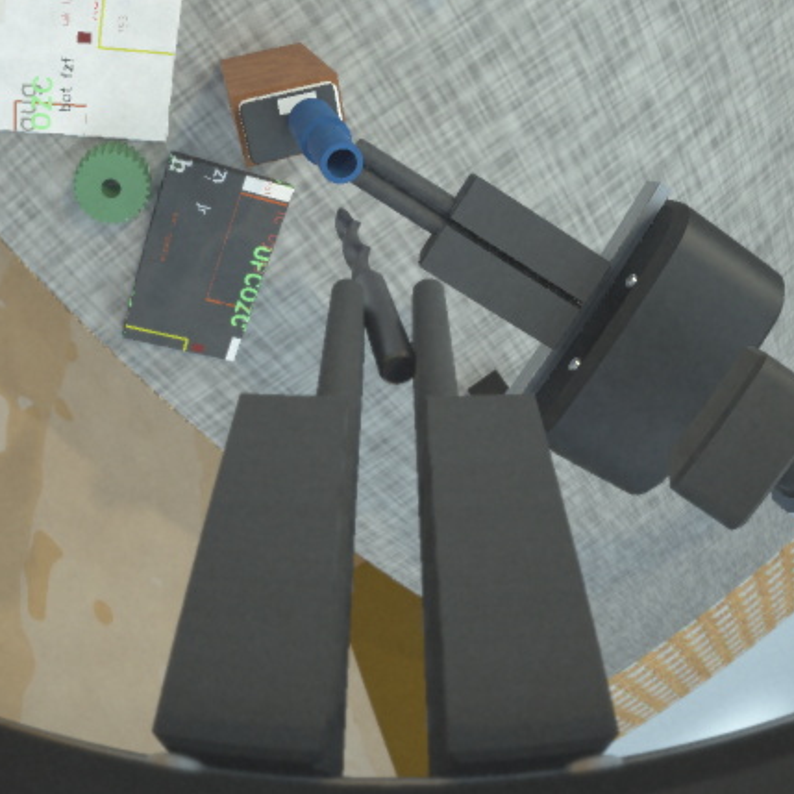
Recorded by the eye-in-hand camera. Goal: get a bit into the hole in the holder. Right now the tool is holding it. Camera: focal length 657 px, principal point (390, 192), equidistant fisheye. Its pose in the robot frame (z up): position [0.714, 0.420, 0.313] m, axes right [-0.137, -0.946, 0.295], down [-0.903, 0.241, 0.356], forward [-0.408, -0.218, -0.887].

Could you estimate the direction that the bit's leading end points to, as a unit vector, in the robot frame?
[-0.09, -0.11, -0.99]
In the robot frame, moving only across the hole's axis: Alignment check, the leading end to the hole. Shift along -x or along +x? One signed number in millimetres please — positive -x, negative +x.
-17.2
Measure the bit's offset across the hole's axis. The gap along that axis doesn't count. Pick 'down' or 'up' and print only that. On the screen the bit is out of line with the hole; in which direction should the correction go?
up
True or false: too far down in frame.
True
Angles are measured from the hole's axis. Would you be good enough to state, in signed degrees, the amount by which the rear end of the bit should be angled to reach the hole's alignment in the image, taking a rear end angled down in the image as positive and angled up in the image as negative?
+4.1°
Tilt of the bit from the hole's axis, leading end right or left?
Right
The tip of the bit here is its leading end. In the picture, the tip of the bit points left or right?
right
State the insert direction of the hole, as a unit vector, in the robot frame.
[0.00, 0.00, -1.00]
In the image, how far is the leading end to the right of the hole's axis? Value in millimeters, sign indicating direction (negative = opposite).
+0.5
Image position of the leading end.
(345, 218)
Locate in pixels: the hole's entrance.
(342, 163)
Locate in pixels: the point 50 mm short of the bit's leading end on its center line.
(370, 290)
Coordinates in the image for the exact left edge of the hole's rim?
(326, 165)
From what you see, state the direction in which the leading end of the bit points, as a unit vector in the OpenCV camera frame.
[-0.18, -0.30, 0.94]
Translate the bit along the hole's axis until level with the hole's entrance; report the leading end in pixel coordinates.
(345, 217)
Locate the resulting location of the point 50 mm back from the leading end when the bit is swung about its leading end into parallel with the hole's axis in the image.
(395, 300)
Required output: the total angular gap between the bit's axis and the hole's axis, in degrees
7.9°
